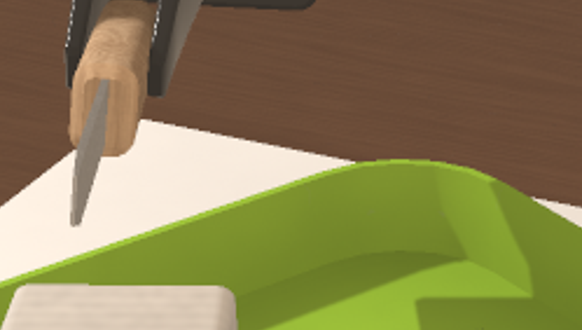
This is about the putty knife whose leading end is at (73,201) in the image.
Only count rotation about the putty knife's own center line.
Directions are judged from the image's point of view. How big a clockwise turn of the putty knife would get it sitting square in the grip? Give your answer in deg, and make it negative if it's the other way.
0
